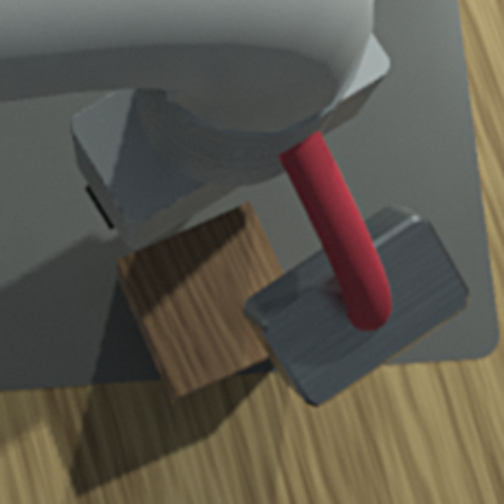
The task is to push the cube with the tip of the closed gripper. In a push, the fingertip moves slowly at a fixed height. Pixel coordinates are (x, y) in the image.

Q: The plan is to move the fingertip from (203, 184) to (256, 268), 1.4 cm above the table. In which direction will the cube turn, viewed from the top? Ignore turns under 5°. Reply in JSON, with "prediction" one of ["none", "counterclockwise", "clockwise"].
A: {"prediction": "clockwise"}
